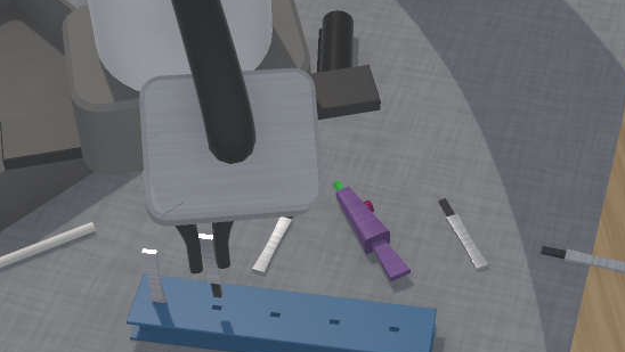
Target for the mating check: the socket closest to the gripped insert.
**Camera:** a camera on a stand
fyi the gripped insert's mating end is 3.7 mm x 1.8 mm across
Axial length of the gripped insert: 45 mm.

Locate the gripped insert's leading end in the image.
(218,295)
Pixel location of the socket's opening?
(216,307)
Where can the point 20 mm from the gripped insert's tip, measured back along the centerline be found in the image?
(212,270)
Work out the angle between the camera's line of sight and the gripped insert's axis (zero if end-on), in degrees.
33.0
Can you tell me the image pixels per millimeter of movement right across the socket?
2.3
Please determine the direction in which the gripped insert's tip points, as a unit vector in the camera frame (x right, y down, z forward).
[0.01, 0.65, 0.76]
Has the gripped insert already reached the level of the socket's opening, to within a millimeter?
No
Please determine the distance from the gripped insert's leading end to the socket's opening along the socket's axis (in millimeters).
10.7
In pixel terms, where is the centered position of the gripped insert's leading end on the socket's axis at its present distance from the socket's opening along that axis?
(214,292)
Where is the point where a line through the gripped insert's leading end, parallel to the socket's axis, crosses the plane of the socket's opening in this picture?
(220,311)
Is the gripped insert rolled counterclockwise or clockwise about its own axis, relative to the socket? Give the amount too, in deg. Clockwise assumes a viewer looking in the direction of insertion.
Hard to tell from this view: probably between 11.0° clockwise and 29.0° counterclockwise. A closer look or another angle would help.
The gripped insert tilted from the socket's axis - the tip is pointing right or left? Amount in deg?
2.2° right
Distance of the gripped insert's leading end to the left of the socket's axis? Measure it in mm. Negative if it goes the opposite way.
-1.3
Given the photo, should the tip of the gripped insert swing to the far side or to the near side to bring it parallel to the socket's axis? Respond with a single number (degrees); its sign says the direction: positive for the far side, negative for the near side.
-5.4
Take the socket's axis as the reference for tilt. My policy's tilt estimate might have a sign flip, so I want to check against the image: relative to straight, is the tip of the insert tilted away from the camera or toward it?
The tip is tilted away from the camera.
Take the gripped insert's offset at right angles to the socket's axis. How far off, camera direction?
2.2 mm too close to the camera.
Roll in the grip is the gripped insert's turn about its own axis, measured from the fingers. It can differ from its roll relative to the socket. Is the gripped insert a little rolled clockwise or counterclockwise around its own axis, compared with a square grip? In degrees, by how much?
Can't tell exactly from this view: probably between 35.0° clockwise and 5.0° counterclockwise. A closer look or another angle would help.
